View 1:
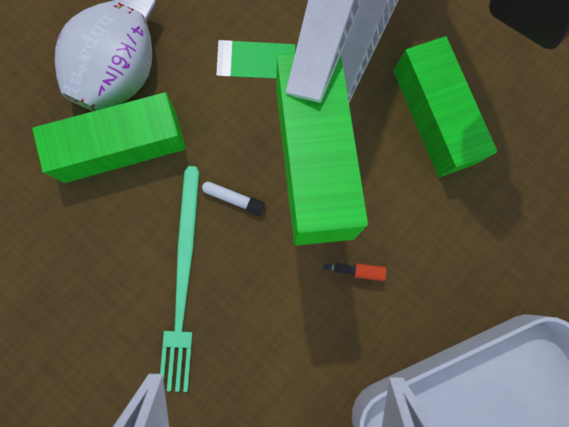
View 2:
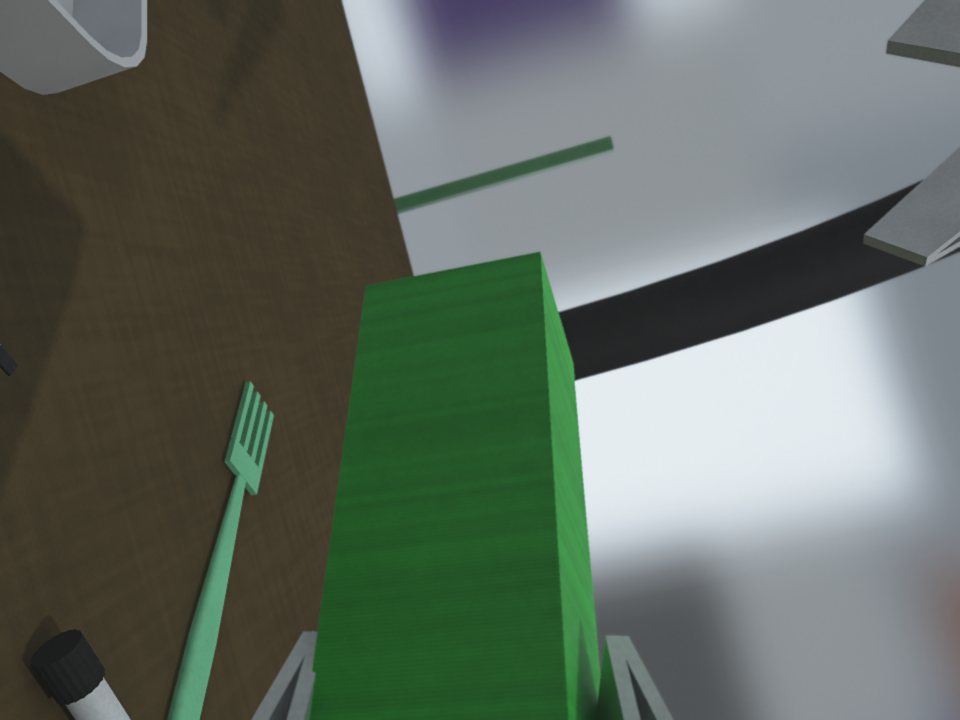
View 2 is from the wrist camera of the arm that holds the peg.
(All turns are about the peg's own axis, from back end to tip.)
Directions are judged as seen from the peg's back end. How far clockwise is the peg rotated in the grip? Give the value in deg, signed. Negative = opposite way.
-17
